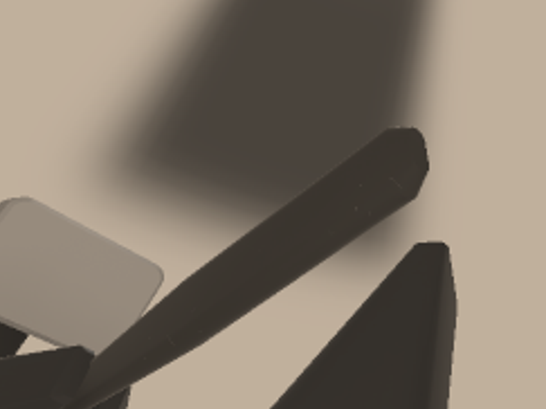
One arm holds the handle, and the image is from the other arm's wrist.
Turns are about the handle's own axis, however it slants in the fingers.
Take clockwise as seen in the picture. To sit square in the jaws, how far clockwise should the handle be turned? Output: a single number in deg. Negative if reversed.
18

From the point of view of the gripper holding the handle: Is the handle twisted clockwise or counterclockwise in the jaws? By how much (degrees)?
18° clockwise

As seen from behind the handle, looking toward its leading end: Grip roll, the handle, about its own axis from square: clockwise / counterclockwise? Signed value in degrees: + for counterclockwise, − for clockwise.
-18
